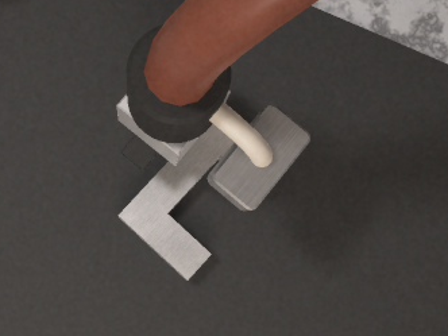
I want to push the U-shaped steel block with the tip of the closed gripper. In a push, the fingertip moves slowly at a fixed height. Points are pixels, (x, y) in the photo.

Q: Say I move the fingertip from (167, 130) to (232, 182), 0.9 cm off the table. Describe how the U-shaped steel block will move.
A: It slides, and turns clockwise by about 35° (seen from above).

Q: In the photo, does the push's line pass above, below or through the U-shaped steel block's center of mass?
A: Above it
